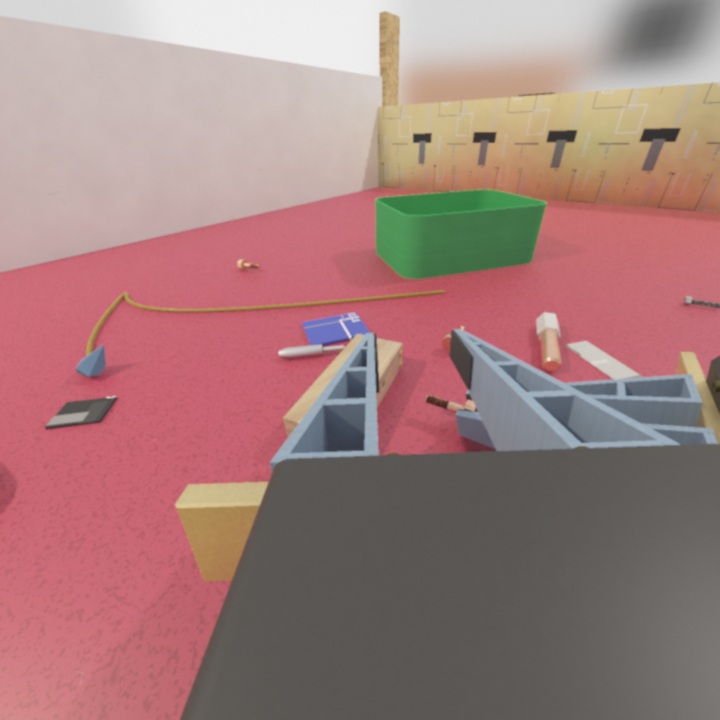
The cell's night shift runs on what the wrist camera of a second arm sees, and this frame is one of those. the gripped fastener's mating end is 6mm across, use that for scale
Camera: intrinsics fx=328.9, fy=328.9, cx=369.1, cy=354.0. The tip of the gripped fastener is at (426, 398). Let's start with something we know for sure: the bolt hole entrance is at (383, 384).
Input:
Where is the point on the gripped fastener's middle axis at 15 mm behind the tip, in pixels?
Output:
(450, 406)
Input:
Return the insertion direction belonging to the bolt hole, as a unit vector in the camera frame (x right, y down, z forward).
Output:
[-0.92, -0.20, 0.34]
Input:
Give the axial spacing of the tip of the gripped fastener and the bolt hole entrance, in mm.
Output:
30.3 mm
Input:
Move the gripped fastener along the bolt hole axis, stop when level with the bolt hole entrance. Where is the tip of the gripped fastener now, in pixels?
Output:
(381, 386)
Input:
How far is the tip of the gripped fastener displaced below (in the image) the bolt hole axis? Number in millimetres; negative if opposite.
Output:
+1.5
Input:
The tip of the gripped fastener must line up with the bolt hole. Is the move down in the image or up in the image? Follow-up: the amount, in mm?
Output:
Up, 1.5 mm
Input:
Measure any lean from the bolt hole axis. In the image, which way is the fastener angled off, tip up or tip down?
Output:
Tip up
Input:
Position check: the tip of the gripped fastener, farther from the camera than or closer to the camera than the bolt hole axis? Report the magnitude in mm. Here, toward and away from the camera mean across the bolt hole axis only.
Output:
Unclear from this view: somewhere between 6.0 mm closer and 5.0 mm farther. A closer look or another angle would help.
